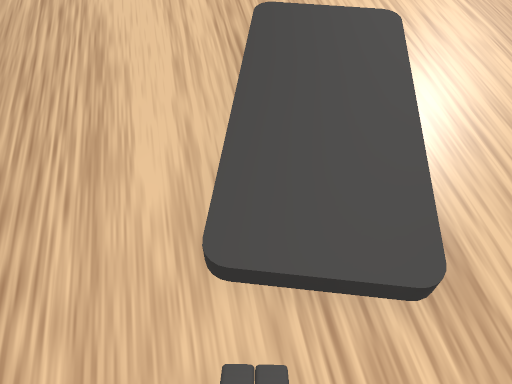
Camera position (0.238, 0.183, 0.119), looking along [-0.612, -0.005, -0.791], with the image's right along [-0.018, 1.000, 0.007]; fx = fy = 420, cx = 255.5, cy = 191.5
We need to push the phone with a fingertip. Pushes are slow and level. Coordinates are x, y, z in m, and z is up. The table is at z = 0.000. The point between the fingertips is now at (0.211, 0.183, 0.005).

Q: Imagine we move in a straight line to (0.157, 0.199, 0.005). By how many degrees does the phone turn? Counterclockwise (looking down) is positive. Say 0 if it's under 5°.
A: 0
